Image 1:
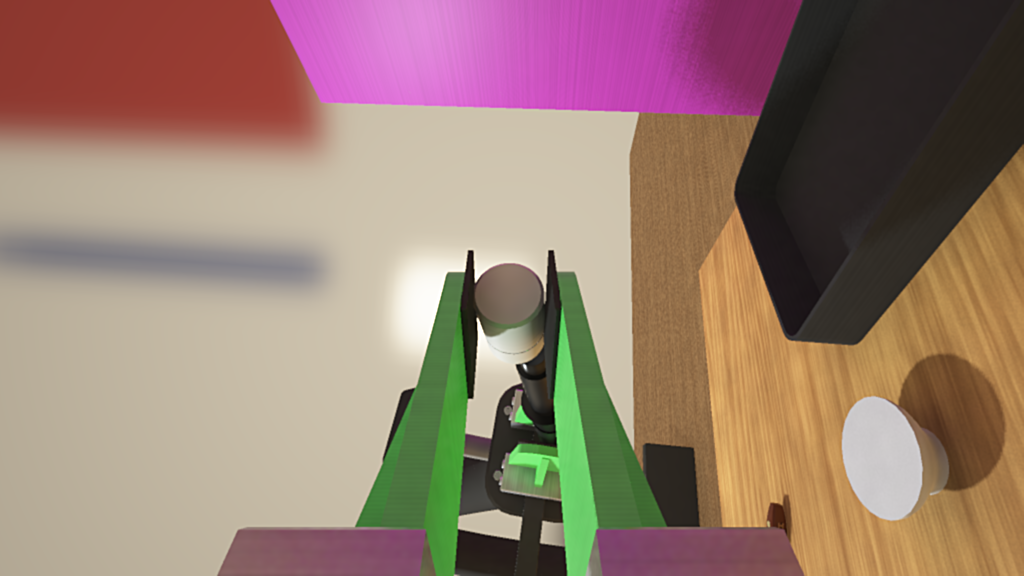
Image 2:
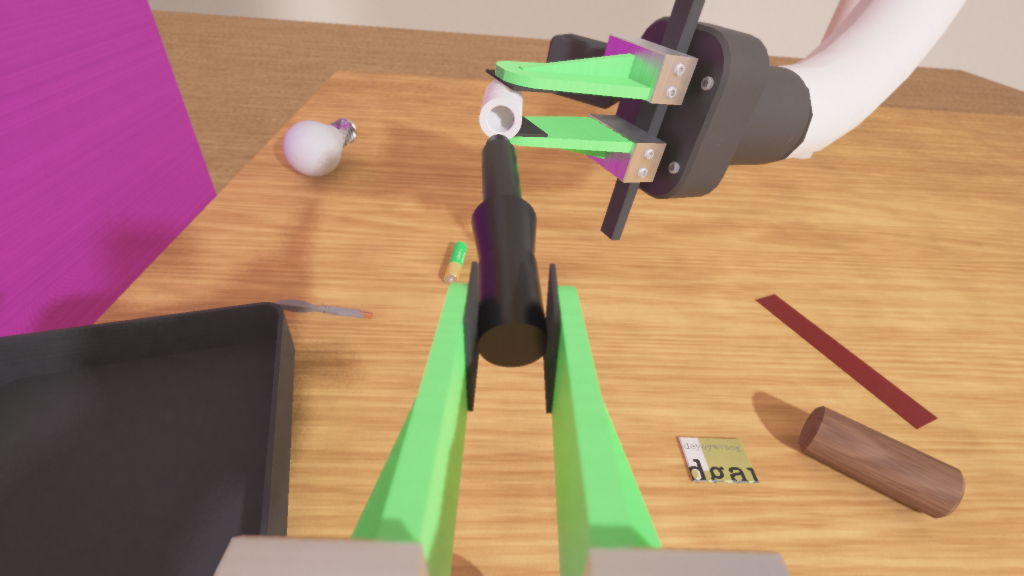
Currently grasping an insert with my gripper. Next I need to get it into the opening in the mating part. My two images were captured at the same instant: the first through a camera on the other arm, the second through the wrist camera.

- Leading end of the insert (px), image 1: (532, 352)
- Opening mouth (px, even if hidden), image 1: (515, 335)
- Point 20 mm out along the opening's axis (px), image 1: (520, 359)
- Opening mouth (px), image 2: (500, 120)
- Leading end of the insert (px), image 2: (498, 145)
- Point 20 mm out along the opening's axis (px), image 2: (497, 143)
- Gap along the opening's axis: 12.5 mm
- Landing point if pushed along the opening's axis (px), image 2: (500, 130)
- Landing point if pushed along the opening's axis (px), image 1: (530, 336)

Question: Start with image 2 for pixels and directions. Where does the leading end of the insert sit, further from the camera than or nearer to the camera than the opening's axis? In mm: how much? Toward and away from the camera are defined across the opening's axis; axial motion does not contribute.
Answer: Further, 3.5 mm

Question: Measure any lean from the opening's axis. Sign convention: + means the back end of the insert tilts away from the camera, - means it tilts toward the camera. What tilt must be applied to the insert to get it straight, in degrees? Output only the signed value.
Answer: -5

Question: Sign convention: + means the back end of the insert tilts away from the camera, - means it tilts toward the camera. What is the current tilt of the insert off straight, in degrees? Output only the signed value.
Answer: +5

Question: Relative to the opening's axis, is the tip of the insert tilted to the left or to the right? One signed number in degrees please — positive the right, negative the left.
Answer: -6

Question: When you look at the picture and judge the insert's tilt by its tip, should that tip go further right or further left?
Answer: The tip should go further right.

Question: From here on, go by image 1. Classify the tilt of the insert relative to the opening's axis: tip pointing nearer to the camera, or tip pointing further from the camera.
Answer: Further

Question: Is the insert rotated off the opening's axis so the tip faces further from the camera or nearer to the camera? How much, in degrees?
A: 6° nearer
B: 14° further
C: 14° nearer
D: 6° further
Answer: D
